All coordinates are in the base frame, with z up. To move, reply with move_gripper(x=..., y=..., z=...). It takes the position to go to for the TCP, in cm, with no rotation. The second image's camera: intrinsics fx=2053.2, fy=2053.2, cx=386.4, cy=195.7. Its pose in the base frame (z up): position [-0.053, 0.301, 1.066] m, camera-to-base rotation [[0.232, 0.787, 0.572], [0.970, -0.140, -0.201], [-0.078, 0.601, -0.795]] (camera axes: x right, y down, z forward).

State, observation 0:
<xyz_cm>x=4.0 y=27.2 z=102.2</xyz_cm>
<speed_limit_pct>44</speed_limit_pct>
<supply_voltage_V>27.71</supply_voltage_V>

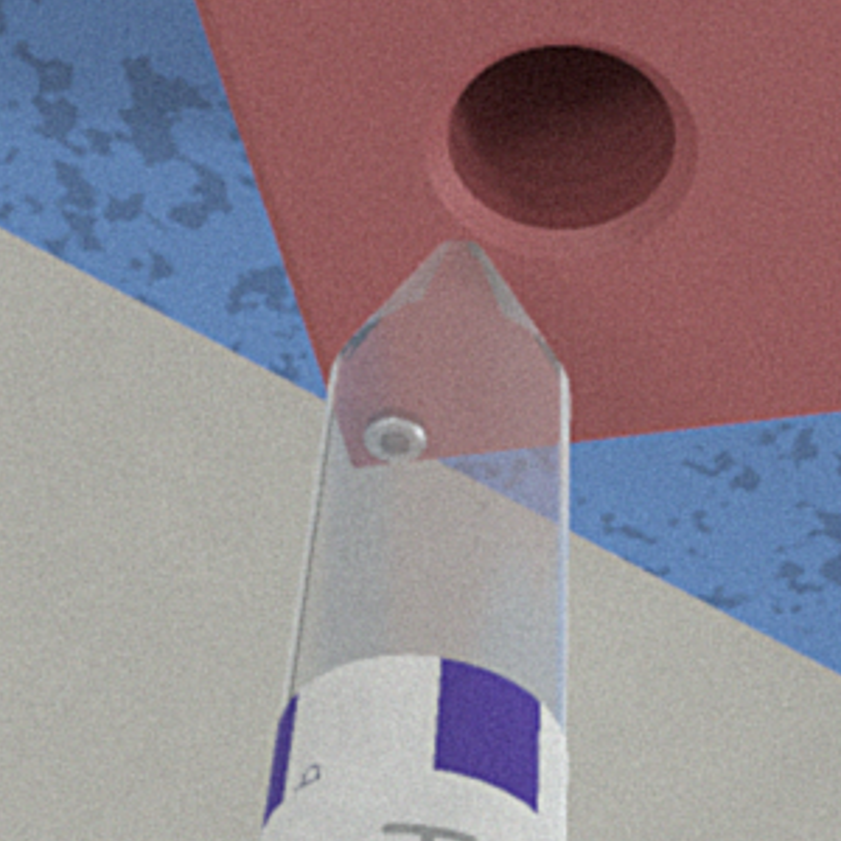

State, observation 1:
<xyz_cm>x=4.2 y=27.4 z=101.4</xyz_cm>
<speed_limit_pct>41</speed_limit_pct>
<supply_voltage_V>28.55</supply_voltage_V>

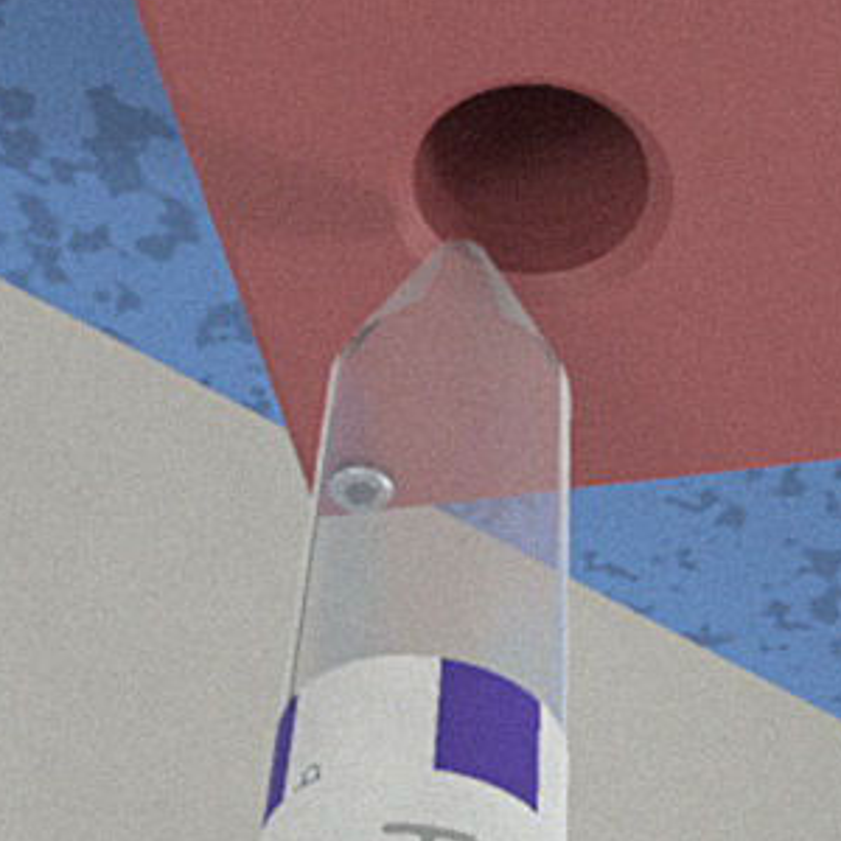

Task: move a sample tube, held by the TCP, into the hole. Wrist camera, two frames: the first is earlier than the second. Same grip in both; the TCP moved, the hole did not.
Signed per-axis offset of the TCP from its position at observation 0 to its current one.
x=0.2 y=0.2 z=-0.8
